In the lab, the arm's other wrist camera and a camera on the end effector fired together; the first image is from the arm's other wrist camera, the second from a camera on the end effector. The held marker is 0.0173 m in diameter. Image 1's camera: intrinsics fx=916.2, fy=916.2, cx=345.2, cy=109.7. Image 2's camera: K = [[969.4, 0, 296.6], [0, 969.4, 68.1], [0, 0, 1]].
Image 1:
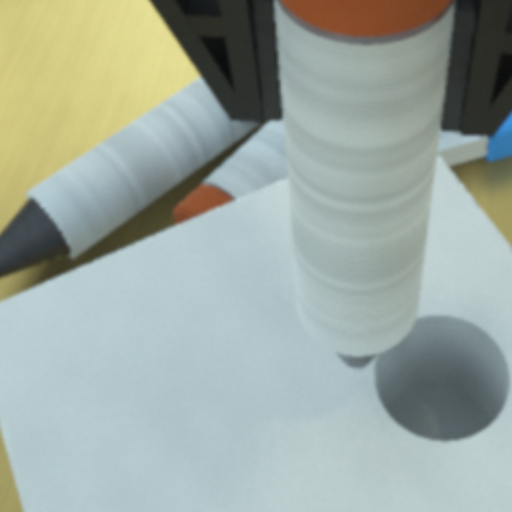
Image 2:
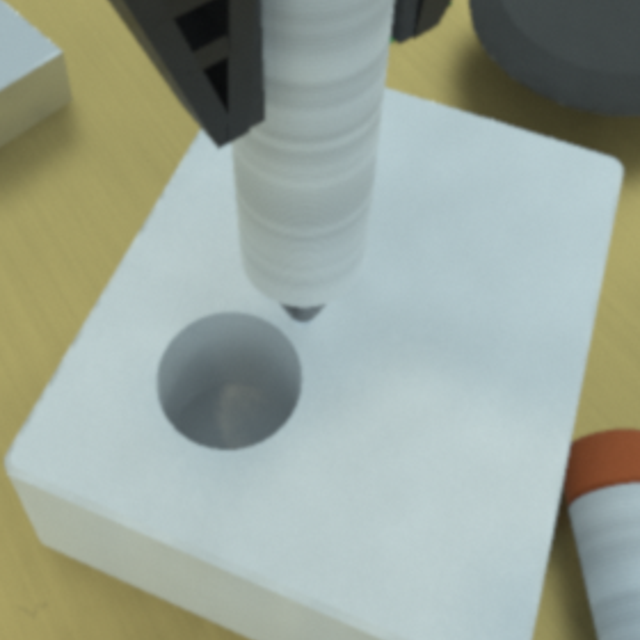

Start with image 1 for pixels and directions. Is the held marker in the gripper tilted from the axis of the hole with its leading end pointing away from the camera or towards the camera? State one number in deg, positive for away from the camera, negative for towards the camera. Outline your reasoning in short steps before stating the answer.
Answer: If it were straight, the held marker would be seen about 26° from end-on
It's seen about 26° from end-on
Its top leans 26 - 26 = 0°
=> 0

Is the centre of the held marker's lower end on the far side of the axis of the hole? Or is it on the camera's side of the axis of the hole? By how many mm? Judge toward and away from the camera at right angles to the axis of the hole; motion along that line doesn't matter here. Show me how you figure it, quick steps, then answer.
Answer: Image 1: leading end at [356, 368], hole at [441, 375]
Image 2: leading end at [302, 323], hole at [229, 377]
Let g be the gap along the axis, d the offset away from image 1's camera, and s the offset to the right in image 1
s ≈ -13.6 mm
In image 1 it looks -0.5 mm out along the axis: 0.44 g + 0.89 d + 0.09 s = -0.5
In image 2 it looks 7.3 mm out along the axis: 0.43 g - 0.75 d - 0.5 s = 7.3
Solving: g = 1.4 mm, d = 0.1 mm
=> far side, 0.1 mm

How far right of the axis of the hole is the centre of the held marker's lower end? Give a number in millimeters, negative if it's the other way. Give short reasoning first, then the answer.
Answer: Leading end at [356, 368], hole at [441, 375]
Gap along the axis ≈ 1.3 mm
Pushed straight in, it lands at [356, 372]
Its miss has a component of 85.2 px left
Scale that way ≈ 6.27 px/mm
Offset = 85.2 / 6.27 = 13.6 mm
=> -13.6

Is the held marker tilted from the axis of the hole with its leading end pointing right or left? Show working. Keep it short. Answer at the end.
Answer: Leading end at [356, 368]
50 mm back along its center line: [360, 176]
If it were straight, that would be at [343, 173]
The difference has a component of 17.5 px right
At about 8.42 px/mm, that's 17.5 / 8.42 = 2.1 mm
Its top leans asin(2.1 / 50) = 2° that way, so its leading end points left
=> left
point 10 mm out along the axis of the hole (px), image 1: [444, 344]
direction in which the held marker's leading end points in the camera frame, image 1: [0.00, 0.67, 0.75]
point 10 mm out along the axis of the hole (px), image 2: [228, 345]
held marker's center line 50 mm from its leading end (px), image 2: [305, 116]
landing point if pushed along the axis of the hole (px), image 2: [302, 327]
